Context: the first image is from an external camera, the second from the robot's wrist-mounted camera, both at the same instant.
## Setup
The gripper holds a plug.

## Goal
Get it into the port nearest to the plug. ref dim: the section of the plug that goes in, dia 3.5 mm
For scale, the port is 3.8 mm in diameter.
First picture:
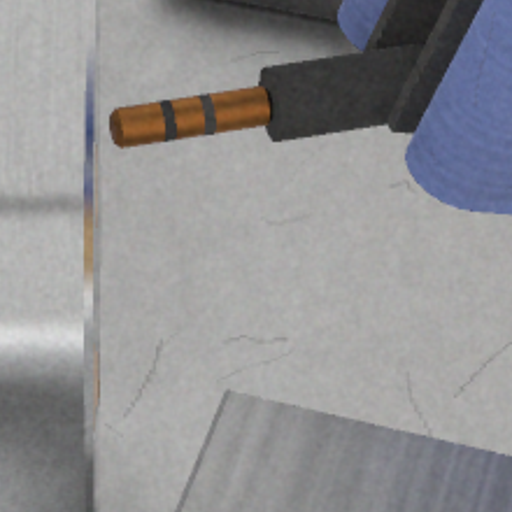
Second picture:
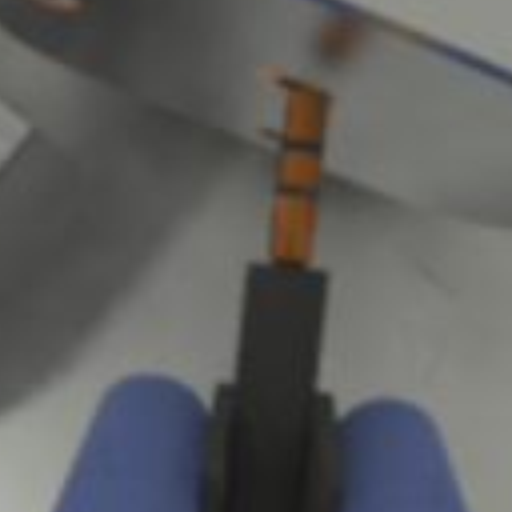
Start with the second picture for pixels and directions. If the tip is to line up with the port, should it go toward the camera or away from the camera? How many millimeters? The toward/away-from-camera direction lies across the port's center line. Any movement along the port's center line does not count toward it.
Away, 5.4 mm
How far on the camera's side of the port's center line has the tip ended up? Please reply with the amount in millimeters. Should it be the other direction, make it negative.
5.4
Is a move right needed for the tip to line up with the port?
No
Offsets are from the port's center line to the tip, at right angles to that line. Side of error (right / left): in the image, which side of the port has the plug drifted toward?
Right
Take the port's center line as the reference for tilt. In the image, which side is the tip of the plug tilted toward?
Left
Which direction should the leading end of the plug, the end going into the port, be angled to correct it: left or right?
right
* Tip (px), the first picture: (112, 129)
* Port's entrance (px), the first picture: (97, 185)
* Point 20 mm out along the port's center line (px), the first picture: (328, 185)
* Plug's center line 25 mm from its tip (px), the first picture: (390, 85)
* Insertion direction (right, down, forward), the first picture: [-1.00, 0.00, 0.00]
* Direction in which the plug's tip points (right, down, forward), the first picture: [-0.97, 0.17, -0.18]
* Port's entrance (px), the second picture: (296, 86)
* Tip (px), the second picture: (309, 91)
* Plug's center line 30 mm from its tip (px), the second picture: (267, 469)
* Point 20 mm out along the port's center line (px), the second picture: (210, 306)
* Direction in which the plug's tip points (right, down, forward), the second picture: [0.11, -0.99, 0.06]
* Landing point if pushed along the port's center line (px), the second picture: (315, 76)
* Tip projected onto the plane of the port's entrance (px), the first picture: (97, 129)
